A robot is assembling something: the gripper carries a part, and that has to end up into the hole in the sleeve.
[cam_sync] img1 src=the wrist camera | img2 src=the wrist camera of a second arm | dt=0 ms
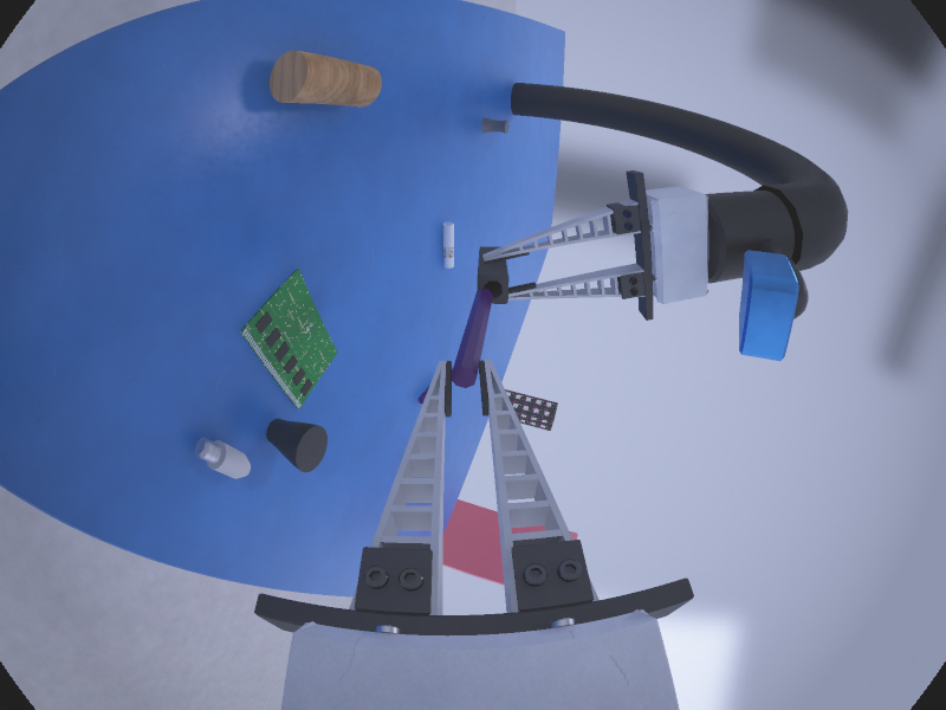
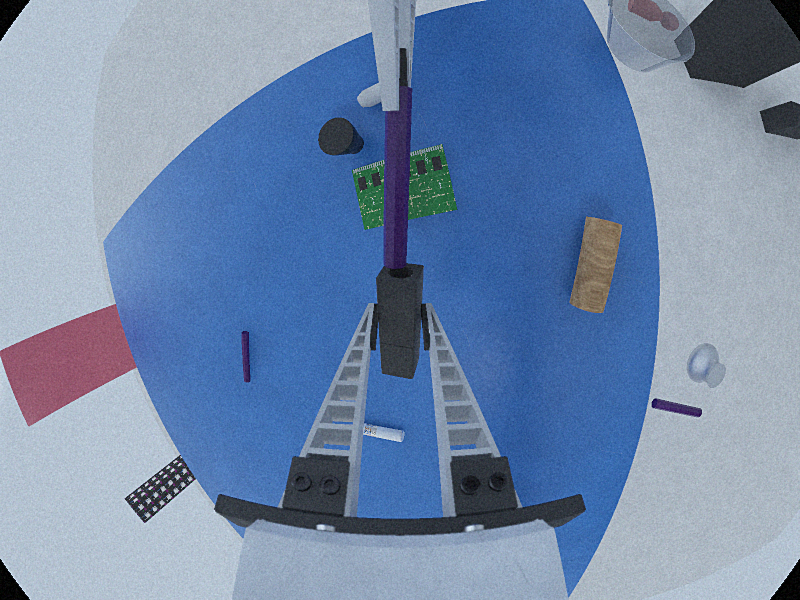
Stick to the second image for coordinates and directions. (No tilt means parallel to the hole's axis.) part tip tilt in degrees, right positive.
-1.6
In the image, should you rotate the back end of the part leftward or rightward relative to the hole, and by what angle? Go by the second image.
Leftward, 1.6°
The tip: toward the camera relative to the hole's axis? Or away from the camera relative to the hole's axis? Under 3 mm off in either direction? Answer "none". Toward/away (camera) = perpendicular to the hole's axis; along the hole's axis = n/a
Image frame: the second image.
away
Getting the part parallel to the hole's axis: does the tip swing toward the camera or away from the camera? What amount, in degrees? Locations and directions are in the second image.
away, 5.1°
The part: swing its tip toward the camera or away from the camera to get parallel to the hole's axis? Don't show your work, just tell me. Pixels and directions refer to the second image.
away
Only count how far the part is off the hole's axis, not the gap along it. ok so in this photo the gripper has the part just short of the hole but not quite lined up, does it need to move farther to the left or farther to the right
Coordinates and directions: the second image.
farther to the right
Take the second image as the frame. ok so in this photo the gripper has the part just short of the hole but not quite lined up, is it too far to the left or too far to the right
too far to the left
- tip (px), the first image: (484, 296)
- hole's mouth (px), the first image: (492, 289)
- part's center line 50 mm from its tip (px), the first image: (473, 339)
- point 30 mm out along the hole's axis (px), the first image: (493, 312)
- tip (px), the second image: (394, 264)
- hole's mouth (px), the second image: (400, 271)
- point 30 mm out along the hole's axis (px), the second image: (400, 208)
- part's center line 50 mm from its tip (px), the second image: (397, 156)
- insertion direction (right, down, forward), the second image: [0.00, 0.83, 0.56]
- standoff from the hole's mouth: 0.6 mm
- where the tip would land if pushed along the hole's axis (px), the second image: (394, 265)
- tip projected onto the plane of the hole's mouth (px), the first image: (484, 296)
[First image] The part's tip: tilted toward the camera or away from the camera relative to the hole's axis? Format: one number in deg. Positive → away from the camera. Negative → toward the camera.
0.3
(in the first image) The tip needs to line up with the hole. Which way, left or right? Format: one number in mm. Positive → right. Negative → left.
5.3
